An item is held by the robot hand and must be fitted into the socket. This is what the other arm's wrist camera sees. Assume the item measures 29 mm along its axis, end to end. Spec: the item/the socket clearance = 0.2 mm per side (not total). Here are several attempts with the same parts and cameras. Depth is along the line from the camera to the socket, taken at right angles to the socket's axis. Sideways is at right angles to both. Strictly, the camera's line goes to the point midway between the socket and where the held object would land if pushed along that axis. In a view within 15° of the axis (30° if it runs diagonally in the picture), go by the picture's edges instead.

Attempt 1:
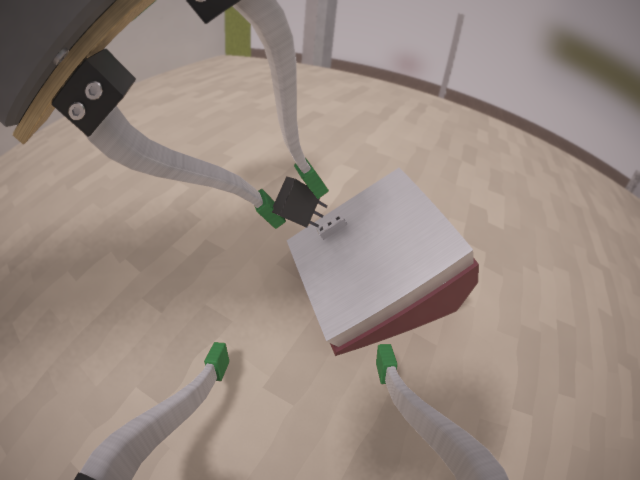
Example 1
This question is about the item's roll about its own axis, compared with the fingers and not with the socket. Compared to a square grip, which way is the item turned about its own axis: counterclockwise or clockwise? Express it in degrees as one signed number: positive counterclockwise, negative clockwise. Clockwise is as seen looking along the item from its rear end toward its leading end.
30
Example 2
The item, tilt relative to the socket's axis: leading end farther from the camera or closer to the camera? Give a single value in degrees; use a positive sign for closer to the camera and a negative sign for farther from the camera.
-9
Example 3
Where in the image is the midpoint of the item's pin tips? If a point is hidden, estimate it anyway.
(321, 216)
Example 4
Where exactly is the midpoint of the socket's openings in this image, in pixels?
(329, 223)
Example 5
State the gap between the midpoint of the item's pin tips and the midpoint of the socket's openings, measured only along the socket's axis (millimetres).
11.0 mm

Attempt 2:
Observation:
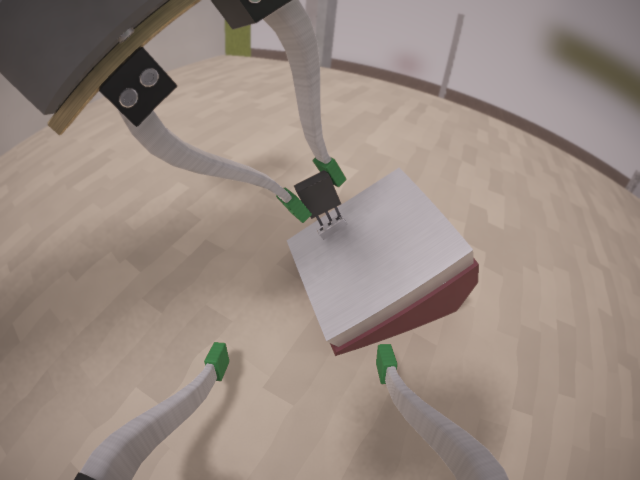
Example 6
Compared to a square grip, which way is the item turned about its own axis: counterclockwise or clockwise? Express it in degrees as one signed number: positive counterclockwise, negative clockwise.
-19
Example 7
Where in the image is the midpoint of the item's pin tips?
(330, 220)
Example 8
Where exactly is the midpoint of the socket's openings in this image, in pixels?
(329, 223)
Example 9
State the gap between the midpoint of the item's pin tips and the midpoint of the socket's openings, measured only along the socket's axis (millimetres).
1.0 mm

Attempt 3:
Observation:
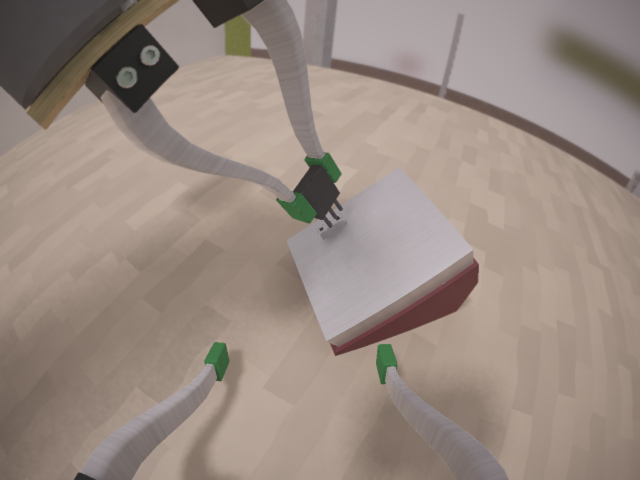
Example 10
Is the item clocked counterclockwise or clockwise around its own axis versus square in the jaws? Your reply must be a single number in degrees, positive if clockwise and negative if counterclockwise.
0
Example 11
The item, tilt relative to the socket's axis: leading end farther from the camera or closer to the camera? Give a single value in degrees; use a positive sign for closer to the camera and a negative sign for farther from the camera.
3
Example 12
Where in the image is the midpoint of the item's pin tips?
(336, 217)
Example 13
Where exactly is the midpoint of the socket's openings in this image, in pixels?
(329, 223)
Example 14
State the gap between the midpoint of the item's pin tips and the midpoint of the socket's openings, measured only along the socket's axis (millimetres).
5.9 mm

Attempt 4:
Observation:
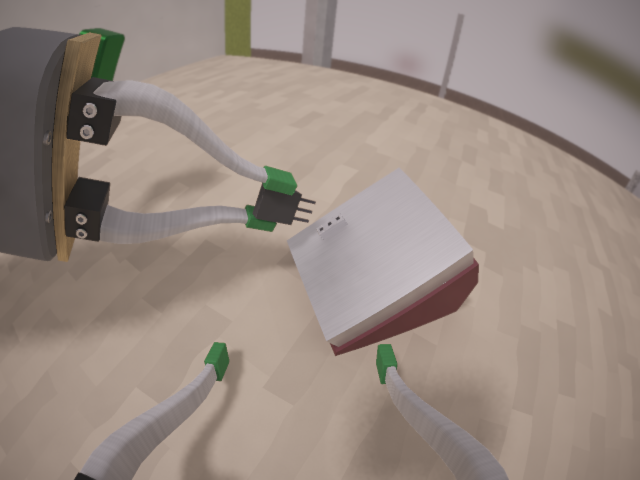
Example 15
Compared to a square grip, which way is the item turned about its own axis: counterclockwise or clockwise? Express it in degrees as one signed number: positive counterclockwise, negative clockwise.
19
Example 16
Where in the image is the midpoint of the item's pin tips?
(311, 212)
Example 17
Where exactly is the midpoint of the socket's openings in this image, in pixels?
(329, 223)
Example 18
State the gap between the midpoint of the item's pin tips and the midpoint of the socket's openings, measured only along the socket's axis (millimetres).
8.6 mm

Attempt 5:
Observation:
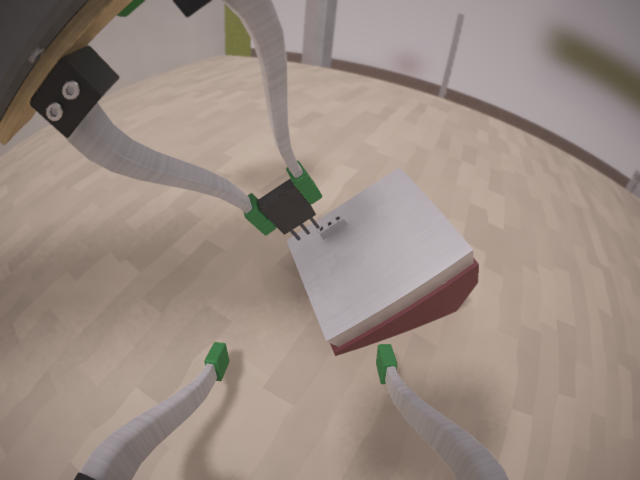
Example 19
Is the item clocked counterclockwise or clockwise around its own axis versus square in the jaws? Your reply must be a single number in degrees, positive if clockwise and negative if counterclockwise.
0
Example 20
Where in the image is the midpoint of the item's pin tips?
(308, 233)
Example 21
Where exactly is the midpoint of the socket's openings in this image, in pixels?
(329, 223)
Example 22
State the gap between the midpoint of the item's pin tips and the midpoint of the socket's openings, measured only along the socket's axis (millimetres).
15.5 mm

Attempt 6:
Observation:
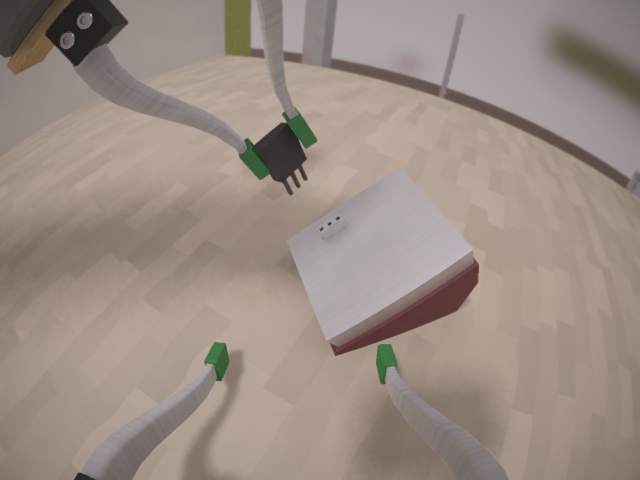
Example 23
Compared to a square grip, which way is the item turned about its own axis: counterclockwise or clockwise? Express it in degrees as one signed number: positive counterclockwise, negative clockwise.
31
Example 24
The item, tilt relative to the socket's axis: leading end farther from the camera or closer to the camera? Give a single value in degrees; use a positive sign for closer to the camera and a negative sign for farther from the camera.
2
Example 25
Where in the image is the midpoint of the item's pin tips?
(298, 186)
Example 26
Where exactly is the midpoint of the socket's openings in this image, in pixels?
(329, 223)
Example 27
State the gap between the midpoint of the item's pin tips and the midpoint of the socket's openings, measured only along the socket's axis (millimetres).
29.8 mm

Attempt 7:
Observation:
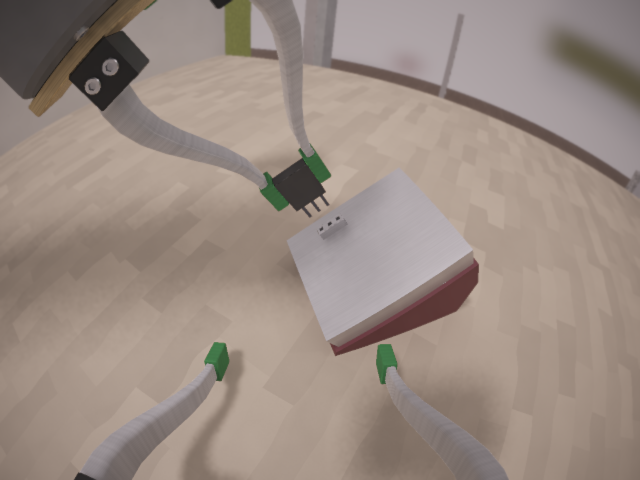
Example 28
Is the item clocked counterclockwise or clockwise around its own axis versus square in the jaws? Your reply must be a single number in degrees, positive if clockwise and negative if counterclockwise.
0
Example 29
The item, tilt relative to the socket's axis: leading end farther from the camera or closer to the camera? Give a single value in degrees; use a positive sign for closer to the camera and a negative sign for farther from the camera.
0
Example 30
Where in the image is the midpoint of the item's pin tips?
(319, 210)
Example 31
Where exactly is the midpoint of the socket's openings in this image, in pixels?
(329, 223)
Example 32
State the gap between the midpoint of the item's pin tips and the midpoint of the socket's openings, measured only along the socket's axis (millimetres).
11.8 mm

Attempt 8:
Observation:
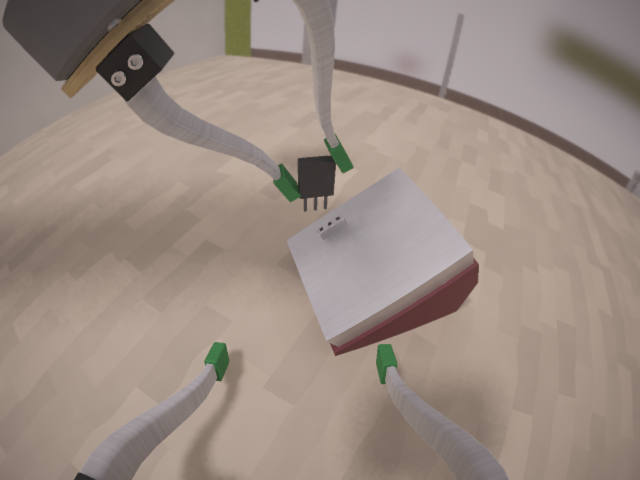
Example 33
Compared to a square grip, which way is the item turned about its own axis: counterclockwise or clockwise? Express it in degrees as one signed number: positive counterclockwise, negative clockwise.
1
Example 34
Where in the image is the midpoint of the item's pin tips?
(315, 209)
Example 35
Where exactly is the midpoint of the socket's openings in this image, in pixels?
(329, 223)
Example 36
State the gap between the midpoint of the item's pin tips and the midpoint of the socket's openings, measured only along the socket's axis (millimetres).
9.5 mm
